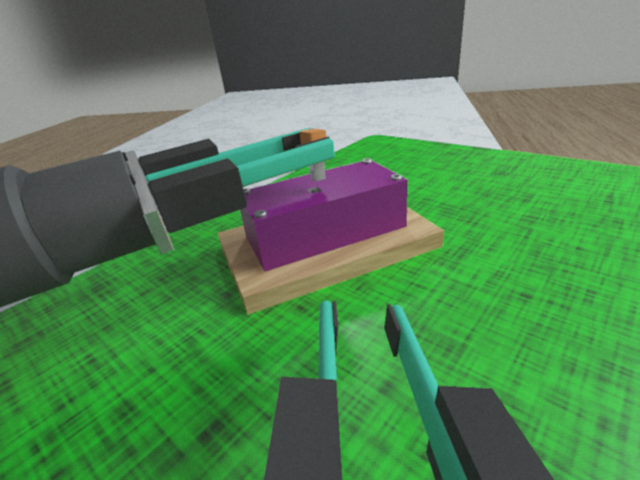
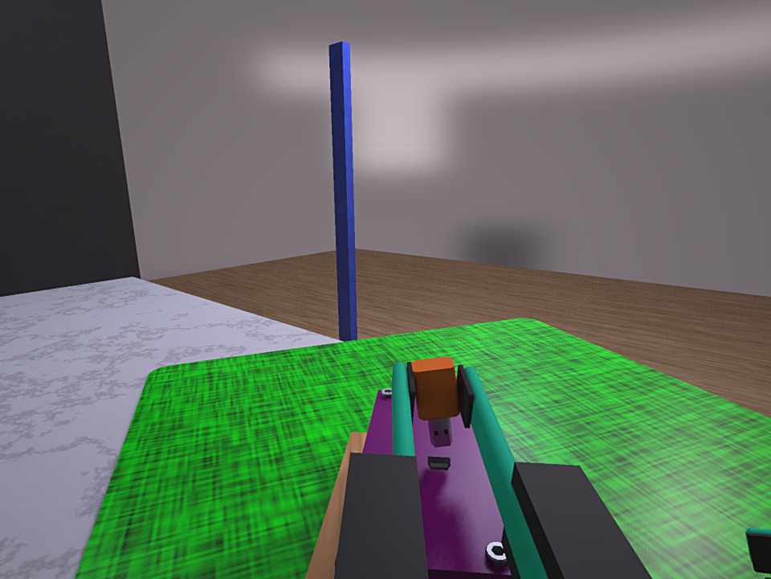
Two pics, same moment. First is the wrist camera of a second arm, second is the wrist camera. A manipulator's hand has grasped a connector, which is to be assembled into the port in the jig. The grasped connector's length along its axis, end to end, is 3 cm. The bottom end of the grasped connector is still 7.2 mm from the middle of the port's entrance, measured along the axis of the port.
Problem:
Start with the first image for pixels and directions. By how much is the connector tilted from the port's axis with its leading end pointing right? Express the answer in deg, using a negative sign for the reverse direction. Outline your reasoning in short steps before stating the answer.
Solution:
Leading end at (317, 179)
30 mm back along its center line: (312, 130)
If it were straight, that would be at (312, 132)
The difference has a component of 0.4 px right
At about 1.67 px/mm, that's 0.4 / 1.67 = 0.2 mm
Its top leans asin(0.2 / 30) = 0° that way
Answer: 0
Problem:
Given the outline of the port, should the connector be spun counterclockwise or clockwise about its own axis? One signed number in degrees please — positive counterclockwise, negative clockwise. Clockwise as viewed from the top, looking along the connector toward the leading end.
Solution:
-5
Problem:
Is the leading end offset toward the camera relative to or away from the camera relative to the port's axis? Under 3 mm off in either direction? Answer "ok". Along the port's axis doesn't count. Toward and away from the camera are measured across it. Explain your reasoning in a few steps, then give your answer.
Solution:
The first image: leading end at (317, 179), port at (314, 190)
The second image: leading end at (441, 441), port at (439, 463)
Let g be the gap along the axis, d the offset away from the first image's camera, and s the offset to the right in the first image
s ≈ 2.6 mm
In the first image it looks 6.6 mm out along the axis: 0.92 g + 0.4 d = 6.6
In the second image it looks 0.8 mm across the axis (right is positive): -0.95 d + 0.32 s = 0.8
Solving: g = 7.2 mm, d = 0.0 mm
Answer: ok
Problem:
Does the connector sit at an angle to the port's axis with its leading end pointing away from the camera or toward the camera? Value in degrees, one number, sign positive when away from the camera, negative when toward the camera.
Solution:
-8
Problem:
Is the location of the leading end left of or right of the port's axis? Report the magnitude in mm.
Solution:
Right, 2.6 mm
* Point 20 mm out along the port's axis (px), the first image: (311, 160)
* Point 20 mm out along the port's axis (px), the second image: (440, 413)
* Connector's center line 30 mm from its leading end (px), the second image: (432, 364)
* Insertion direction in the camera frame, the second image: [0.01, 0.97, 0.23]
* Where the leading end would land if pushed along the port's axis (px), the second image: (441, 459)
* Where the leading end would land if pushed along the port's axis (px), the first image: (318, 189)
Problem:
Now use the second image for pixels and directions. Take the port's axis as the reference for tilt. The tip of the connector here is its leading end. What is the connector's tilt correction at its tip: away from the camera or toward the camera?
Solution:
The tip needs 3° away from the camera.
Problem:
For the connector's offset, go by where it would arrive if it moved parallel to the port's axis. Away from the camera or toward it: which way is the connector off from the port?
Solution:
away
